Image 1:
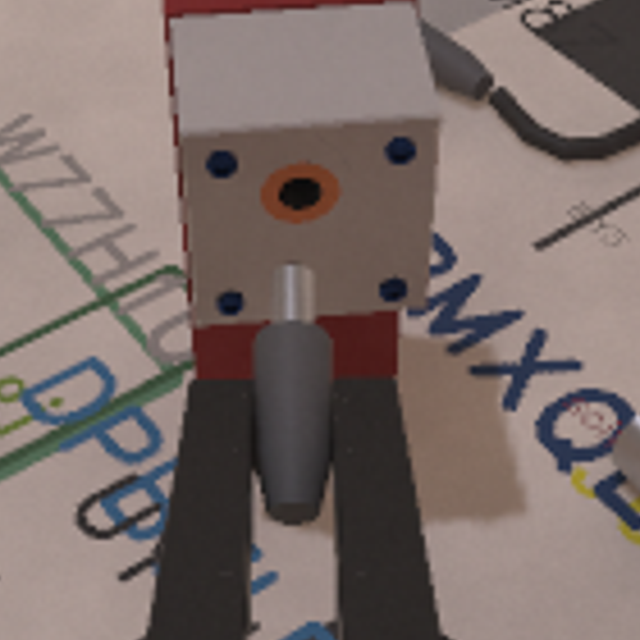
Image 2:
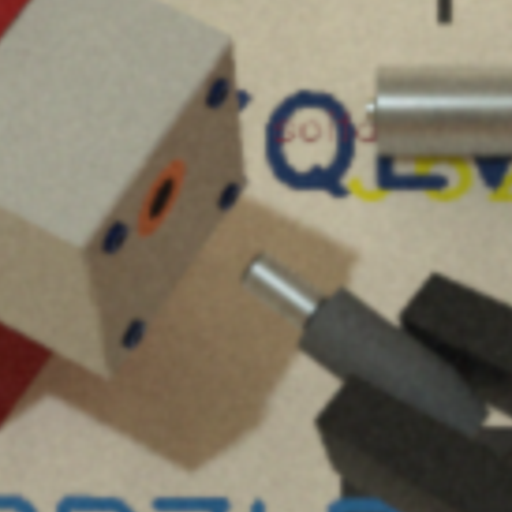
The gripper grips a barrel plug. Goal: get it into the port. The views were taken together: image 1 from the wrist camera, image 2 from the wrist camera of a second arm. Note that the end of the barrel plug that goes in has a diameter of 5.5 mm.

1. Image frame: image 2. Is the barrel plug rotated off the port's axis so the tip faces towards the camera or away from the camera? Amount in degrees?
7° towards
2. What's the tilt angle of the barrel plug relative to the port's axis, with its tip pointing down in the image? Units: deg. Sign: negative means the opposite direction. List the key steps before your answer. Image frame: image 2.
Tip at (250, 265)
30 mm back along its center line: (441, 407)
If it were straight, that would be at (458, 373)
The difference has a component of 38.1 px down in the image
At about 8.09 px/mm, that's 38.1 / 8.09 = 4.7 mm
Its tail end leans asin(4.7 / 30) = 9° that way, so its tip points up in the image
=> -9
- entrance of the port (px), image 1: (300, 193)
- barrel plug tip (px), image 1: (292, 271)
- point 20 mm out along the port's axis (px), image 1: (316, 296)
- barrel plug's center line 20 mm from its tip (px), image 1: (293, 402)
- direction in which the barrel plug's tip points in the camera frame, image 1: [-0.01, -0.83, 0.56]
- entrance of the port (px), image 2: (161, 198)
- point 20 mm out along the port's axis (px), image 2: (294, 267)
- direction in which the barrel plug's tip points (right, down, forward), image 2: [-0.80, -0.58, 0.17]
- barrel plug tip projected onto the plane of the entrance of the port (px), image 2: (150, 213)
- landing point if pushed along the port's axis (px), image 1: (281, 194)
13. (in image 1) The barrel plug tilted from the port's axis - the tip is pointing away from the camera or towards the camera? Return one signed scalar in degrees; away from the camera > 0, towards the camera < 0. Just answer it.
-9
